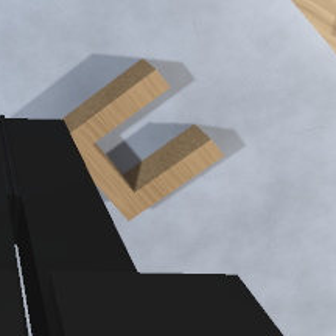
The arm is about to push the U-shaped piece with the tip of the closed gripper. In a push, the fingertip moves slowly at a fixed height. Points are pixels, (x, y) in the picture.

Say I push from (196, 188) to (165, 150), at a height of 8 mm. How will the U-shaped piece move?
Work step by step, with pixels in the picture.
In the picture, it goes mostly up.
The center of mass is at (126, 147).
The push's line passes right of the center of mass.
Pushing up, right of the center of mass, turns it counterclockwise.
Answer: It slides, and turns counterclockwise by about 10° (seen from above).
